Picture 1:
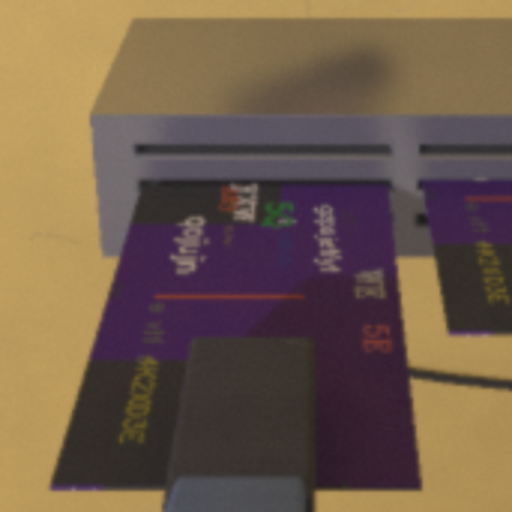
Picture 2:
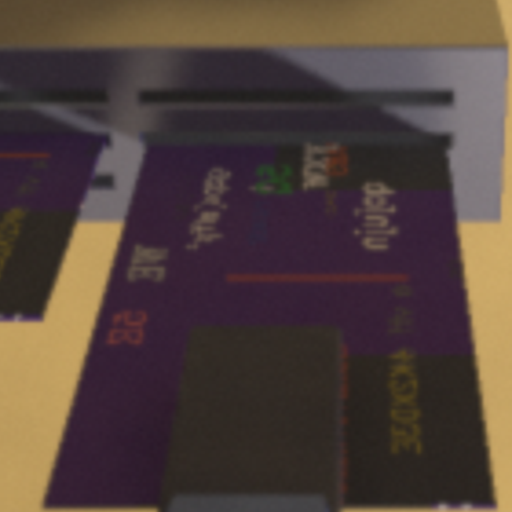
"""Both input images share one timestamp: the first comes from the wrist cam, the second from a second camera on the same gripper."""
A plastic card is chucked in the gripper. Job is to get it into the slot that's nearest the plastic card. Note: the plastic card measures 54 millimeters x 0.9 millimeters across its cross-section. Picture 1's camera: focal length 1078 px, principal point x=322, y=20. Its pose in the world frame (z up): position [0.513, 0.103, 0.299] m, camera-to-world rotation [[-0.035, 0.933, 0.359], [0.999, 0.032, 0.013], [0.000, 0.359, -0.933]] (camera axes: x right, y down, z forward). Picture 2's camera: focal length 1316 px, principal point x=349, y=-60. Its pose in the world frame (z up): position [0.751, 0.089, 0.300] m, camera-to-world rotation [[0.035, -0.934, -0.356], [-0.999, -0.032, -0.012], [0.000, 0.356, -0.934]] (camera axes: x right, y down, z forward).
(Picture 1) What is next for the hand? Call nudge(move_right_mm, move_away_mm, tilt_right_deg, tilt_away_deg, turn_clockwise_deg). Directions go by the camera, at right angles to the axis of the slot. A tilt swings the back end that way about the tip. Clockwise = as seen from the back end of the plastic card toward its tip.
nudge(0.0, 0.5, 0, 0, 0)
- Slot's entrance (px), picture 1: x=265, y=186
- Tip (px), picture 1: x=265, y=186
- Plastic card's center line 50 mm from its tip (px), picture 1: x=251, y=331
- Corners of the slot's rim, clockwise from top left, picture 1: x=138, y=180, x=391, y=180, x=391, y=191, x=139, y=191
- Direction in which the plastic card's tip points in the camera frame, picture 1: [0.00, -0.36, 0.93]
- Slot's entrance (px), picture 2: x=297, y=140
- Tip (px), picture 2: x=296, y=146
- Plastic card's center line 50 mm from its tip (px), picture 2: x=283, y=320
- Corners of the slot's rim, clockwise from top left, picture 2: x=142, y=134, x=451, y=134, x=451, y=146, x=143, y=146
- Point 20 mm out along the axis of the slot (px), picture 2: x=292, y=200
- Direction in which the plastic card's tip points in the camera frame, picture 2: [0.00, -0.35, 0.94]
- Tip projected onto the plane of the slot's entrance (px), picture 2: x=296, y=143
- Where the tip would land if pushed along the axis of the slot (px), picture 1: x=265, y=183
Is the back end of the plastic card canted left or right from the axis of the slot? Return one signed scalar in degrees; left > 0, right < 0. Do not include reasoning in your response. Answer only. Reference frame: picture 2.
0
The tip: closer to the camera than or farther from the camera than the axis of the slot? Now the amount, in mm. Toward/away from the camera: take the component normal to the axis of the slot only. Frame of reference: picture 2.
Farther, 1 mm
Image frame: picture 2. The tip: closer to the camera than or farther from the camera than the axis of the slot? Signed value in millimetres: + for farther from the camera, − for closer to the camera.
1
